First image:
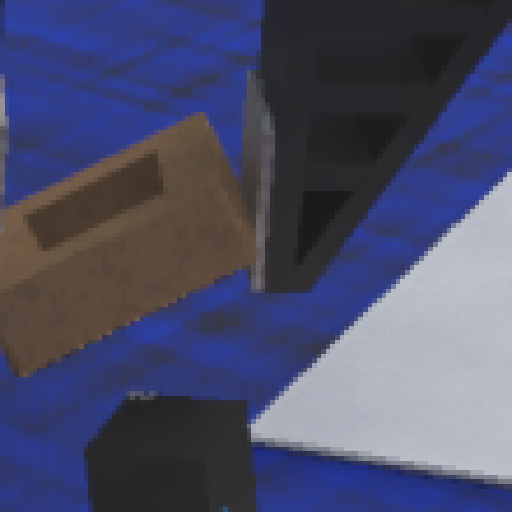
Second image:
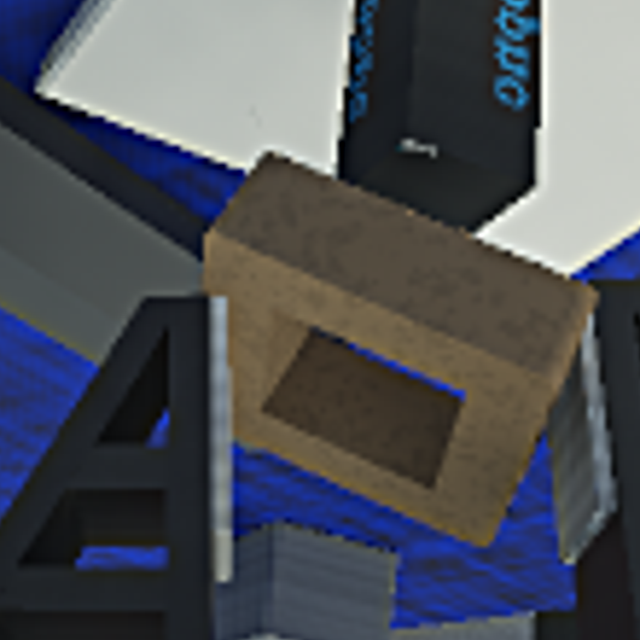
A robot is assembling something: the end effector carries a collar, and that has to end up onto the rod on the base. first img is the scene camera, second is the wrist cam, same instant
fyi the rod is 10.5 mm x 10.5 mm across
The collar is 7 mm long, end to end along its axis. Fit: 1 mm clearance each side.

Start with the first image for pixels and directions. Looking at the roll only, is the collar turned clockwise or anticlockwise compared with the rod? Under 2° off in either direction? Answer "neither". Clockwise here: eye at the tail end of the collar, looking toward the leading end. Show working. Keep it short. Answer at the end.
Across its leading end, its midline runs from [13, 339] to [251, 221]
Matched to the rod, that would run from [24, 315] to [244, 244]
So it's rolled about 26° anticlockwise
Answer: anticlockwise
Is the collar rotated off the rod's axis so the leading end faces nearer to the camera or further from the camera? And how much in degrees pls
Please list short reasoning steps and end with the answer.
If it were straight, the collar would be seen about 65° from end-on
It's seen about 73° from end-on
Its tail end leans 73 - 65 = 8° further from the camera, so its leading end points nearer to the camera
Answer: 8° nearer
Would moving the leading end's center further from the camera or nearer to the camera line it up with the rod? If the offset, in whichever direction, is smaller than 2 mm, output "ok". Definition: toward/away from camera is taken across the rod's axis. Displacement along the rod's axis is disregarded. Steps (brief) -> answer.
The first image: leading end at [132, 280], rod at [166, 425]
The second image: leading end at [405, 317], rod at [432, 196]
Let g be the gap along the axis, d the offset away from the first image's camera, and s the offset to the right in the first image
s ≈ -1.5 mm
In the first image it looks 12.1 mm out along the axis: 0.89 g + 0.46 d = 12.1
In the second image it looks 7.8 mm out along the axis: 0.86 g - 0.51 d + 0.06 s = 7.8
Solving: g = 11.5 mm, d = 4.0 mm
Answer: nearer
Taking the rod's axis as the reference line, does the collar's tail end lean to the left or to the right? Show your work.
Leading end at [132, 280]
10 mm back along its center line: [77, 176]
If it were straight, that would be at [120, 168]
The difference has a component of 43.8 px to the left
At about 12.32 px/mm, that's 43.8 / 12.32 = 3.6 mm
Its tail end leans asin(3.6 / 10) = 21° that way, so its leading end points to the right
Answer: left
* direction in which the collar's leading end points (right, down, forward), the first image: [0.44, 0.87, 0.24]
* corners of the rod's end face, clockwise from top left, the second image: [330, 203], [407, 138], [538, 187], [456, 247]
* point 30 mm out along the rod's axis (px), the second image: [394, 612]
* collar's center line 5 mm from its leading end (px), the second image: [372, 375]
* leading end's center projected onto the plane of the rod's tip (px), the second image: [419, 164]
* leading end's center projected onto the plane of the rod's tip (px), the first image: [145, 406]
